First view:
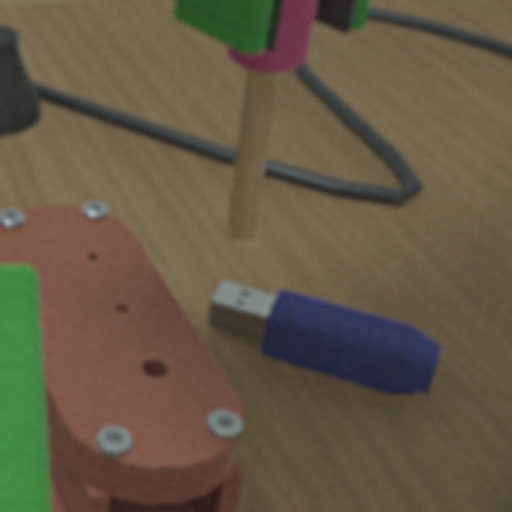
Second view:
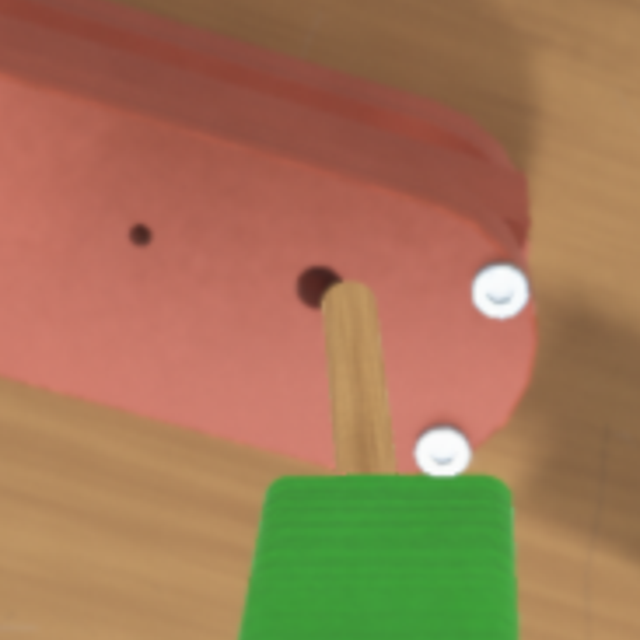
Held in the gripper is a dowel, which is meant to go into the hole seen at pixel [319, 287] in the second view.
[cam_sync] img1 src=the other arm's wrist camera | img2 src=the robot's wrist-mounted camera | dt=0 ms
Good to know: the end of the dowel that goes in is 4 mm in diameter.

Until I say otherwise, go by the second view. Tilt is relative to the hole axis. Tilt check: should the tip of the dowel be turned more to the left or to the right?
right
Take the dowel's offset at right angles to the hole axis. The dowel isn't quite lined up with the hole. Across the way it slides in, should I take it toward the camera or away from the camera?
away
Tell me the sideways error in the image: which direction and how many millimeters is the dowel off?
Right, 3 mm
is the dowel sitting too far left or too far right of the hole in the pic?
too far right
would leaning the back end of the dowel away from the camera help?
no
